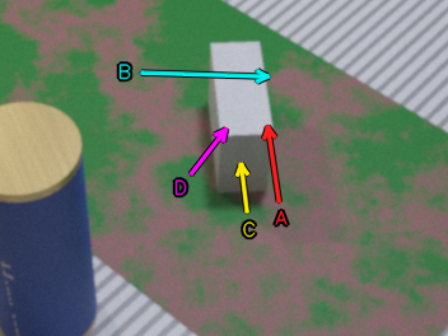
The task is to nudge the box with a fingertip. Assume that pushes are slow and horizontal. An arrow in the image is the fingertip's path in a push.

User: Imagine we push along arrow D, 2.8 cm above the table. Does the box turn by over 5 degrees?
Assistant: Yes
